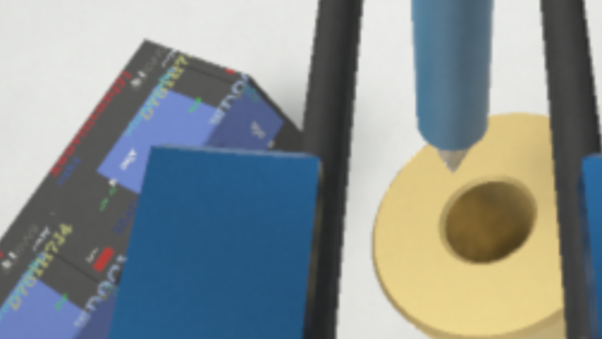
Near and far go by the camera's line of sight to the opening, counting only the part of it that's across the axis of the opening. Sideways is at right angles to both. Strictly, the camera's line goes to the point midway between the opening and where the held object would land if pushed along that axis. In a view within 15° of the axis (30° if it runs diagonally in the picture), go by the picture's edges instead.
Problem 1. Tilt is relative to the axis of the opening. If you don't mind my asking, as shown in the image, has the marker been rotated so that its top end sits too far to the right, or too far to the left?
Its top end sits 18° too far to the right.
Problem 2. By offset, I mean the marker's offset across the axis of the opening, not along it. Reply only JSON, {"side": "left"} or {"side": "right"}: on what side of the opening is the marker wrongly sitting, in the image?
{"side": "right"}
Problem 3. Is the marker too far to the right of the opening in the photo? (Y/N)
Y
